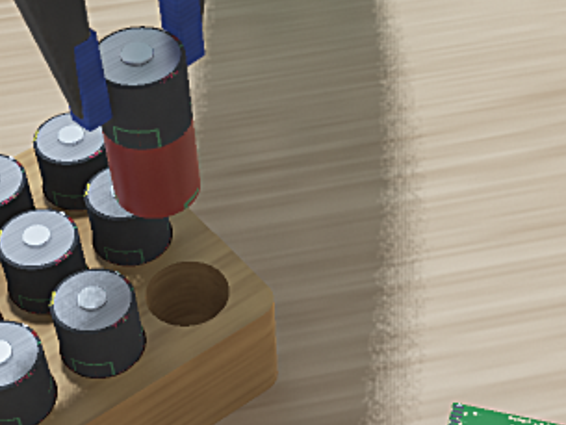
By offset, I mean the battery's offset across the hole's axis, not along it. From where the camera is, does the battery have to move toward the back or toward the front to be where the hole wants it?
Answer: front

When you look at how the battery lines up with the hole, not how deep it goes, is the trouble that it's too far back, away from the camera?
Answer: Yes

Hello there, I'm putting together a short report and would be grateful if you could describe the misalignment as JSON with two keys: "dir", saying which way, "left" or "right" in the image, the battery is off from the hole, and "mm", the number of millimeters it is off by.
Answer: {"dir": "left", "mm": 4.4}
